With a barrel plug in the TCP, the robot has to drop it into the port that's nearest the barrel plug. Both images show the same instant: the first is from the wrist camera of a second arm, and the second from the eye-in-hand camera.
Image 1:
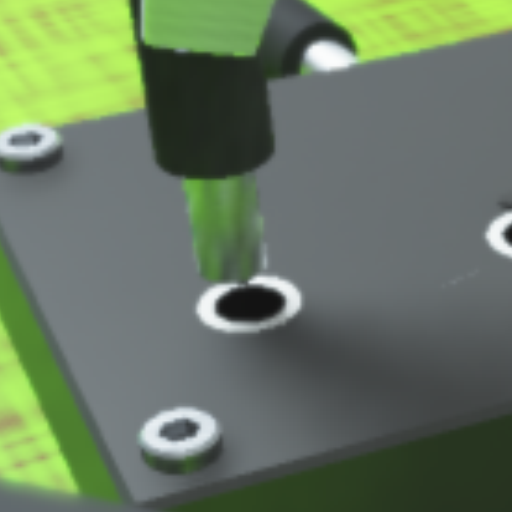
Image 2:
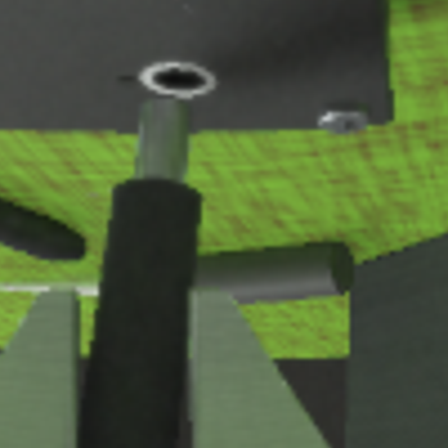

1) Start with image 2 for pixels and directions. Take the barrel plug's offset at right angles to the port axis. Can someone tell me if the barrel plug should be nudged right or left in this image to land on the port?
It should be nudged right.
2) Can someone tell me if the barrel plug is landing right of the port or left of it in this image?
It's landing left of it.
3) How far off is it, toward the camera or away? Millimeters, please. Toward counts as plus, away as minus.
-1 mm
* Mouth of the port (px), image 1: [249, 304]
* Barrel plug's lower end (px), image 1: [233, 274]
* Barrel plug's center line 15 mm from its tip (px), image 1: [208, 103]
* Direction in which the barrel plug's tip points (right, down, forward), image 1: [-0.01, 0.79, 0.61]
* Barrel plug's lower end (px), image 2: [168, 101]
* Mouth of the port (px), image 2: [178, 79]
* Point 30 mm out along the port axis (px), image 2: [150, 342]
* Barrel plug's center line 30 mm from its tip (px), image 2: [136, 365]
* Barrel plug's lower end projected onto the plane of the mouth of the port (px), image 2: [170, 82]
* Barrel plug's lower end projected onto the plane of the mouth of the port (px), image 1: [237, 299]
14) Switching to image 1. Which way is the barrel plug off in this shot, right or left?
It's off to the left.
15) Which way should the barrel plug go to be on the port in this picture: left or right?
right
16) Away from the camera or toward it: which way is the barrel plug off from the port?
away
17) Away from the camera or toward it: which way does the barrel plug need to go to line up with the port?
toward
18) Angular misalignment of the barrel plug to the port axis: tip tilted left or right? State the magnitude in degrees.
0°
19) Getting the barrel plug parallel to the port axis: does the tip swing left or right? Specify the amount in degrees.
0°
